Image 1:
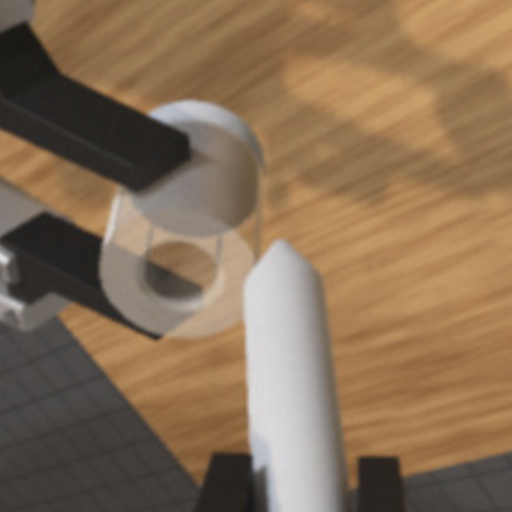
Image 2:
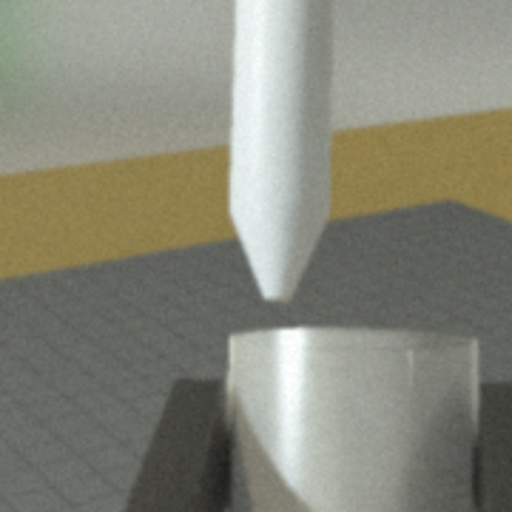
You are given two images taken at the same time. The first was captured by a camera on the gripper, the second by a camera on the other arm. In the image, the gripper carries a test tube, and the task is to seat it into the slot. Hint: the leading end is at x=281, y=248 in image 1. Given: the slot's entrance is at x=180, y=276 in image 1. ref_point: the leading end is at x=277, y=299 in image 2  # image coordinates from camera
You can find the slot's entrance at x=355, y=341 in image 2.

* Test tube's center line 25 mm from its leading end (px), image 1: x=288, y=333
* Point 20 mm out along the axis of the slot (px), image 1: x=171, y=341
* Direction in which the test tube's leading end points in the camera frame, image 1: [-0.09, -0.69, 0.72]
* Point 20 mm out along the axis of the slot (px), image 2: x=357, y=186
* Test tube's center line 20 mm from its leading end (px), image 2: x=281, y=164
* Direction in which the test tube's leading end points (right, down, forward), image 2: [-0.01, 0.99, -0.16]
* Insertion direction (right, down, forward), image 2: [-0.01, 1.00, -0.09]
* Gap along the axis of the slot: 7.7 mm
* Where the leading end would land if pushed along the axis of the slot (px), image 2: x=276, y=353
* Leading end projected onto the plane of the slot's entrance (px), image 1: x=282, y=224

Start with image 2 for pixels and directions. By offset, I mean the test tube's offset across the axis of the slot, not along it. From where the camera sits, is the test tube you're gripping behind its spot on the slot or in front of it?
Behind

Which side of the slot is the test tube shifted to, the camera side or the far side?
The far side, 21.3 mm.

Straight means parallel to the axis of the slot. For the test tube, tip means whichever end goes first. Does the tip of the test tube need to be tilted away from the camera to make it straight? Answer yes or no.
yes

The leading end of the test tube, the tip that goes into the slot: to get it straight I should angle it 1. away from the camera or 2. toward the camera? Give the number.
1

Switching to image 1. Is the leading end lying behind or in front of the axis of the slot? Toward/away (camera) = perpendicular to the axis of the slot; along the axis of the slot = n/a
In front

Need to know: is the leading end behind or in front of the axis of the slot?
In front
